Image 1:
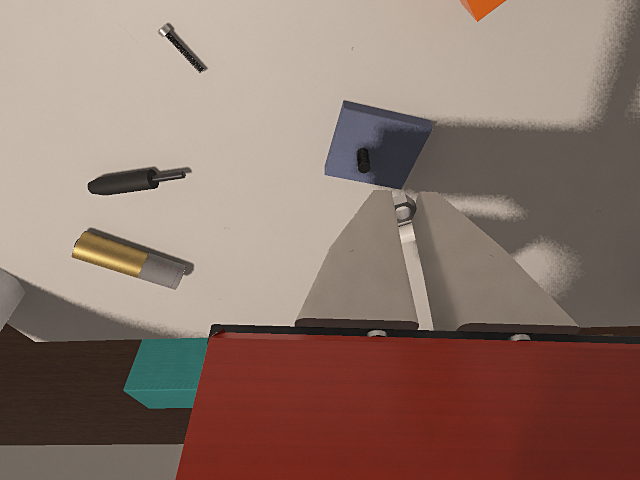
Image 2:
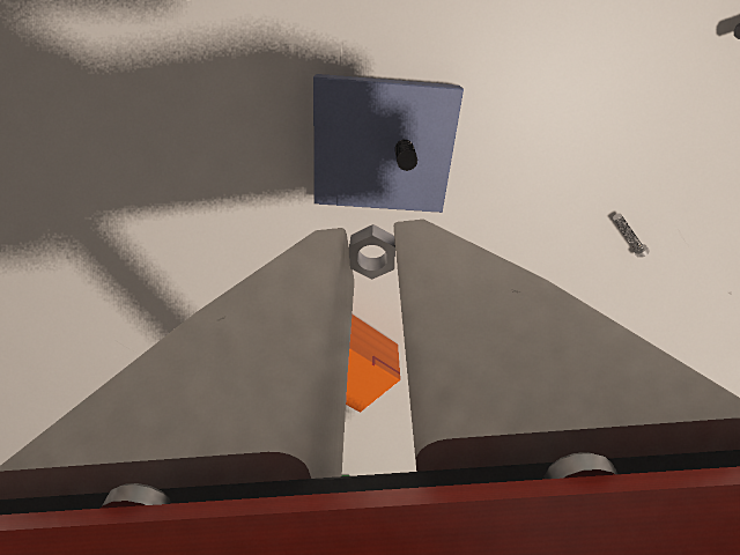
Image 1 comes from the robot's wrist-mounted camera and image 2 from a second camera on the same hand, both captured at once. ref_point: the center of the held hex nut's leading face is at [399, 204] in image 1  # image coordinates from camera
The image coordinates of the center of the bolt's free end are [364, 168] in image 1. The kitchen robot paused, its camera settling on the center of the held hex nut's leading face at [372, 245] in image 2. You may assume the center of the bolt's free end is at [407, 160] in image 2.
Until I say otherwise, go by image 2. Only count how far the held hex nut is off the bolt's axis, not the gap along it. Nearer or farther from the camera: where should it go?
nearer

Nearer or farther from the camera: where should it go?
nearer

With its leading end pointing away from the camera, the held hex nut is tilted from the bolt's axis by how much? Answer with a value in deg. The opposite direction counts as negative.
-3

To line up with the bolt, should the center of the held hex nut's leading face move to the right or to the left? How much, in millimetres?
11 mm right

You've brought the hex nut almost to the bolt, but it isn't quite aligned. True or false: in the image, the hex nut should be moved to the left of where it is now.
False
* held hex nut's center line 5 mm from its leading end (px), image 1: [402, 212]
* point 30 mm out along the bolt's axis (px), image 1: [369, 213]
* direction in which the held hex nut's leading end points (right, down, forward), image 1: [-0.02, -0.71, 0.71]
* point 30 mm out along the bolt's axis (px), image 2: [417, 201]
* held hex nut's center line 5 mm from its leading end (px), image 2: [372, 257]
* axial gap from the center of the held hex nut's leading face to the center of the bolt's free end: 33 mm
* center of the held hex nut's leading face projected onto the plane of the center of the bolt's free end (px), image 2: [373, 192]
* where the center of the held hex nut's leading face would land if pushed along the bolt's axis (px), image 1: [389, 154]
